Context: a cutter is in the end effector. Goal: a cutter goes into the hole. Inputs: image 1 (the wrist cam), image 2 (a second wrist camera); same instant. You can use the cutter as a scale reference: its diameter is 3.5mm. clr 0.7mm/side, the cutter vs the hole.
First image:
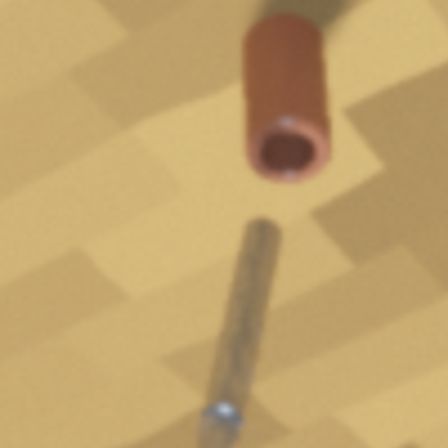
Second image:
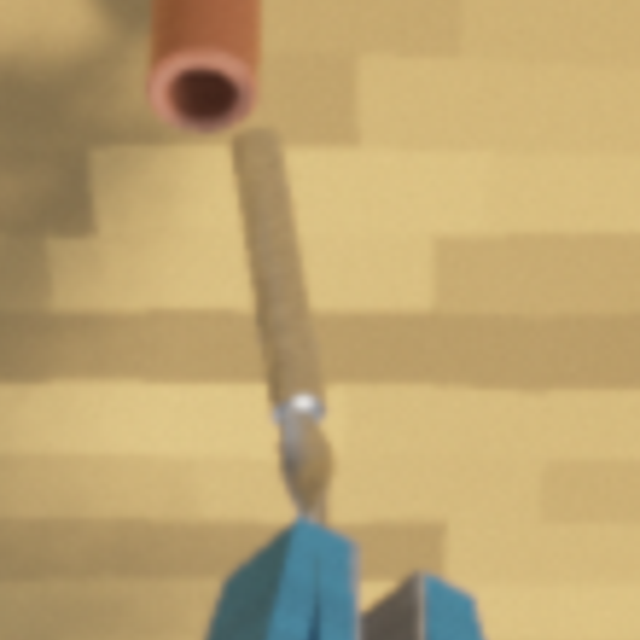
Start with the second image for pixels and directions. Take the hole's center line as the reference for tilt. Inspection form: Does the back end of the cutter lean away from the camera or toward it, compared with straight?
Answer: The back end leans 5.6° away from the camera.
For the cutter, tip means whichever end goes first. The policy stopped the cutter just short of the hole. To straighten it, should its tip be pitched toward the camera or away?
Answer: Its tip should be pitched away from the camera.
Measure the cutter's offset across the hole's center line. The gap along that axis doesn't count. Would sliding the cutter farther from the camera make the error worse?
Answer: No
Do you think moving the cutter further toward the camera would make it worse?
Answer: Yes
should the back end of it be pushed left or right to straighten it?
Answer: left
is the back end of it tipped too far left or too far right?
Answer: right
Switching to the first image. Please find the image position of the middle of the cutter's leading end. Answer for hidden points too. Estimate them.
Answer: (264, 229)
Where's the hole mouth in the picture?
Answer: (288, 154)
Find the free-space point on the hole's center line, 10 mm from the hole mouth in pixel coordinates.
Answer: (293, 234)
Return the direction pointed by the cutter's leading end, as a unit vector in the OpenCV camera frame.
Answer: [0.18, -0.77, 0.62]
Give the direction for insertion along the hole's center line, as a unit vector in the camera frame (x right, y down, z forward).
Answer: [0.00, -0.78, 0.63]
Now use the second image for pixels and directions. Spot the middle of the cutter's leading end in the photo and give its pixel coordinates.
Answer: (255, 140)
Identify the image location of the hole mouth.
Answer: (202, 95)
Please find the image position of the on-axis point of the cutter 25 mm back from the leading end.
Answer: (305, 451)
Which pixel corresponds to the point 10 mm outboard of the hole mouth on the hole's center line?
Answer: (196, 199)
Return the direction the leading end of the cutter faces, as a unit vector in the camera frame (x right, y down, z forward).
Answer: [-0.14, -0.83, 0.53]
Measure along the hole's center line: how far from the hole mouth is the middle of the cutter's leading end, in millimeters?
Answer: 6 mm
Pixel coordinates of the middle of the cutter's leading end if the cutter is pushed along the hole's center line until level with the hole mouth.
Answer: (257, 80)
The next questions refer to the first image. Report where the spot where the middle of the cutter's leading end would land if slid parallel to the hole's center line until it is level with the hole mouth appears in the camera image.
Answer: (262, 182)
